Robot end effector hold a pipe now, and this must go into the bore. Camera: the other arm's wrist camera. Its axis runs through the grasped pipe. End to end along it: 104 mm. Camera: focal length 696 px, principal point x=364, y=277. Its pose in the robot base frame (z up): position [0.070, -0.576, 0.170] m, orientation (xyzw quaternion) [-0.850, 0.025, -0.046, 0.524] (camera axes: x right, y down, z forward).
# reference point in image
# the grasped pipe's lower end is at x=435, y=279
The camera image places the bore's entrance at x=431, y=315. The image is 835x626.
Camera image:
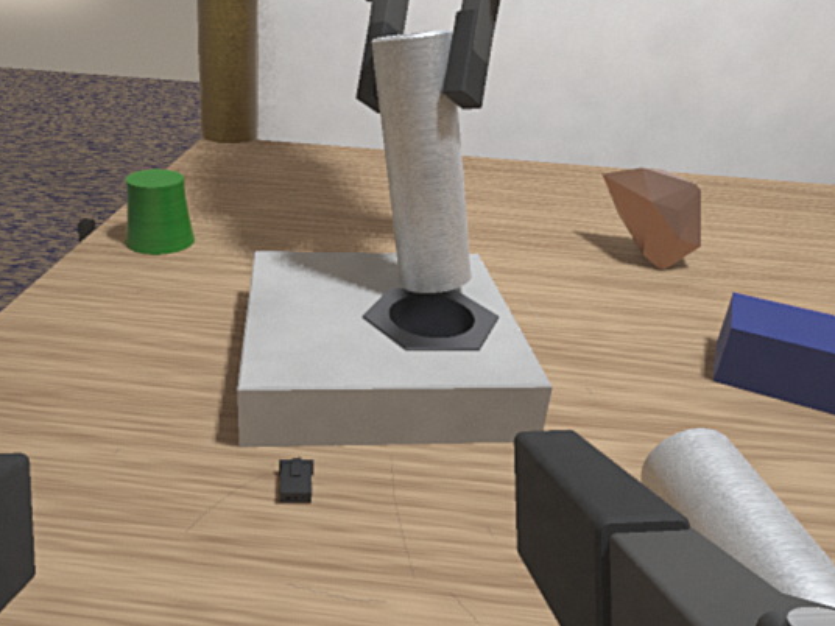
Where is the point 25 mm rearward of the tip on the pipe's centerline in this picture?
x=430, y=225
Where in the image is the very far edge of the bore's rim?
x=433, y=295
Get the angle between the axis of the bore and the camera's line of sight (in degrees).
61
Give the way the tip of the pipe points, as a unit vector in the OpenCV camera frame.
[0.13, 0.93, 0.34]
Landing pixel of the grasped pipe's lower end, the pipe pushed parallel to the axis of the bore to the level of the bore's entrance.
x=434, y=289
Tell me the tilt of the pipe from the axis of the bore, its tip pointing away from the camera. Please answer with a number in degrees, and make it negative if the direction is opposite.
-5
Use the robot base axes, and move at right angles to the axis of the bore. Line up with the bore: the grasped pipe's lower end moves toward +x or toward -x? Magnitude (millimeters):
5.3 mm -x
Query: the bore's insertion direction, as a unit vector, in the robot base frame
[0.00, 0.00, -1.00]
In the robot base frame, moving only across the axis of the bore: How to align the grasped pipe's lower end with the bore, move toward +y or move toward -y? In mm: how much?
23.1 mm -y
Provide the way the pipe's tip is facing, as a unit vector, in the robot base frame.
[0.17, -0.13, -0.98]
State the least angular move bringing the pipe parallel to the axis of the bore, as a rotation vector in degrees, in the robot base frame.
[7, 10, 0]
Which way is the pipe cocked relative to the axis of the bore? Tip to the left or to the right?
right
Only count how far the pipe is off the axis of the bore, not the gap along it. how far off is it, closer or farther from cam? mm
farther, 23.7 mm
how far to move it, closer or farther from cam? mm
closer, 23.7 mm
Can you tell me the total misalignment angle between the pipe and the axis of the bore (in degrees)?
12
